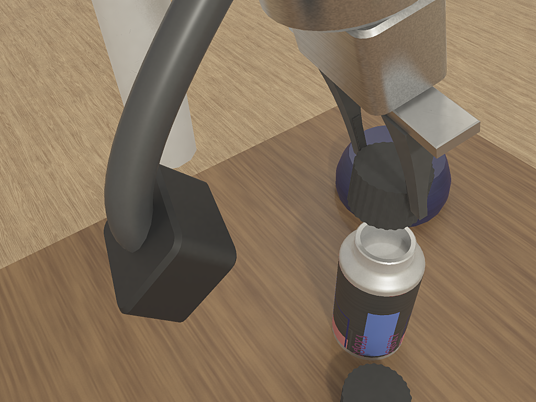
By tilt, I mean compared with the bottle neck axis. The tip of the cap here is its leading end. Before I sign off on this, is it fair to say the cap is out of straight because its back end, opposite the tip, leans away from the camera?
Yes

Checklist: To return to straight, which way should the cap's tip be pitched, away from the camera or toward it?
The tip should be pitched 2.5° away from the camera.

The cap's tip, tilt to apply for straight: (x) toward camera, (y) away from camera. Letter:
y

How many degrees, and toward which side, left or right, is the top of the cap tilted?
2.7 degrees, right

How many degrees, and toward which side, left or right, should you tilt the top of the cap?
2.7 degrees, left

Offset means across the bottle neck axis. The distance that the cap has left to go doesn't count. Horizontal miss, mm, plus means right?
-4 mm

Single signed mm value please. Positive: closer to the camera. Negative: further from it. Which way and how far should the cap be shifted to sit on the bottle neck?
4

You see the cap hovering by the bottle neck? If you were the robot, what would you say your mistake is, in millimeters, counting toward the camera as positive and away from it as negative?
-4 mm

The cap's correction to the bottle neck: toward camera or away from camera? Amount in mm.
Toward camera, 4 mm.
